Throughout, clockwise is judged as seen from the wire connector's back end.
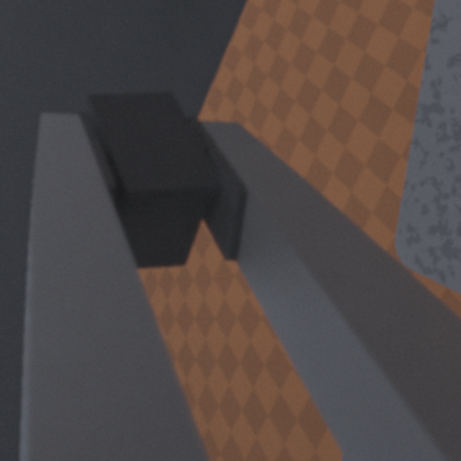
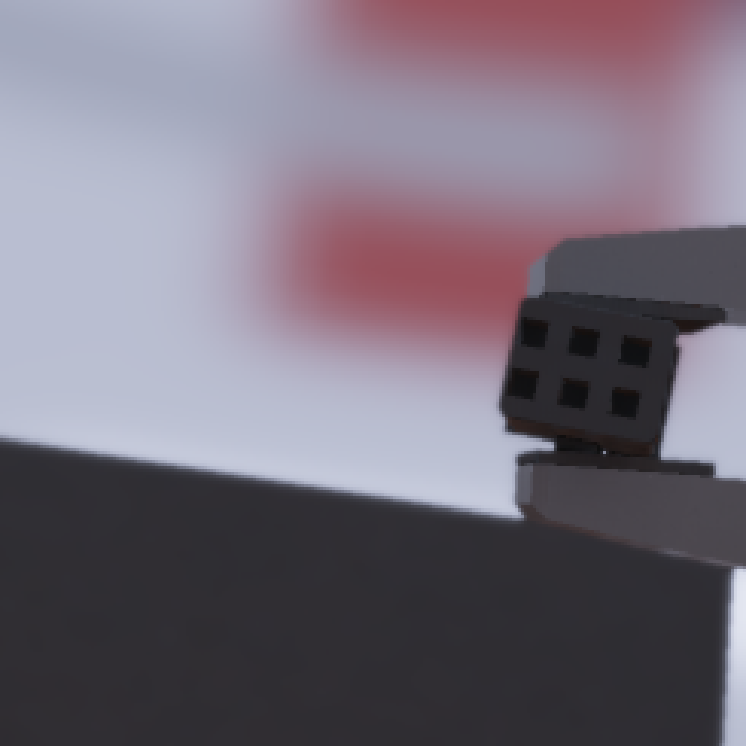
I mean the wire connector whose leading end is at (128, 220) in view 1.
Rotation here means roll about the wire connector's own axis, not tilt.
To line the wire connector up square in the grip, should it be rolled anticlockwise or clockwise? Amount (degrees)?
Clockwise, 8°
